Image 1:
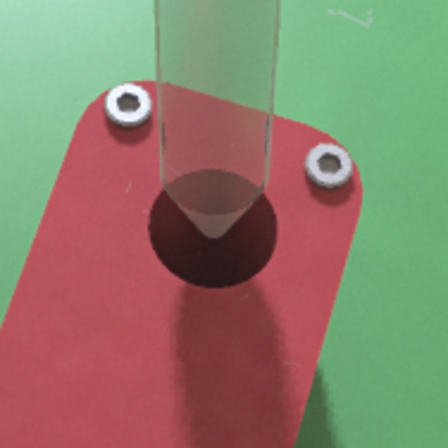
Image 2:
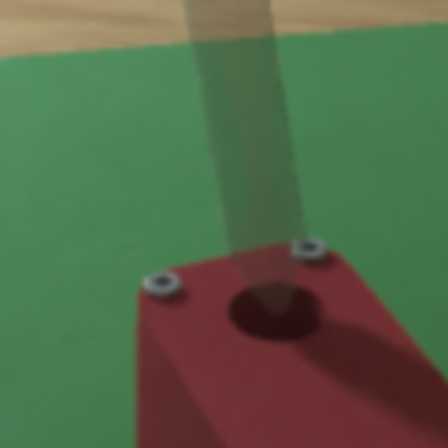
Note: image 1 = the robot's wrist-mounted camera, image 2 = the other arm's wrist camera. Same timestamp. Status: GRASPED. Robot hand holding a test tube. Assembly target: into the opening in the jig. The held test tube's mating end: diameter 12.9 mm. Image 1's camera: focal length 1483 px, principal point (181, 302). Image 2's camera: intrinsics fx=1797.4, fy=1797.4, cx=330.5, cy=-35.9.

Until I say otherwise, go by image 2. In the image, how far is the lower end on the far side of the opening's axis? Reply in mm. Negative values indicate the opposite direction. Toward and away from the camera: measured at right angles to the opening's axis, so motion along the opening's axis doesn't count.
-0.1

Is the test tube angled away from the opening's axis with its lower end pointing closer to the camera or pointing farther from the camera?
Closer

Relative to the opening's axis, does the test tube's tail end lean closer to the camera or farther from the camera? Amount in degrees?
Farther, 5 deg

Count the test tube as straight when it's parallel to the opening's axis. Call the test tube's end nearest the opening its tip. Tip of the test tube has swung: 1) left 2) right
2

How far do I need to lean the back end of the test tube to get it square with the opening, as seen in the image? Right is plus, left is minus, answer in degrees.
11°
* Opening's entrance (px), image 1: (213, 227)
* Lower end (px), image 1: (213, 227)
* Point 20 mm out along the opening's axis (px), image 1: (228, 154)
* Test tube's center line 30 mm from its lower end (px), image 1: (216, 64)
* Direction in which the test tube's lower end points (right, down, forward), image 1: [0.01, 0.54, 0.84]
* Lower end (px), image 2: (278, 309)
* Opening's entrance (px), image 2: (277, 311)
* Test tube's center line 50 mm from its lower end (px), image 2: (230, 24)
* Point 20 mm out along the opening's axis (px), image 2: (282, 206)
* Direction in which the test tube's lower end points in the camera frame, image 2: [0.14, 0.93, 0.34]
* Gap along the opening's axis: 0.5 mm
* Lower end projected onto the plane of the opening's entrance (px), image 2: (278, 312)
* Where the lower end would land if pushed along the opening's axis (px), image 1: (213, 228)
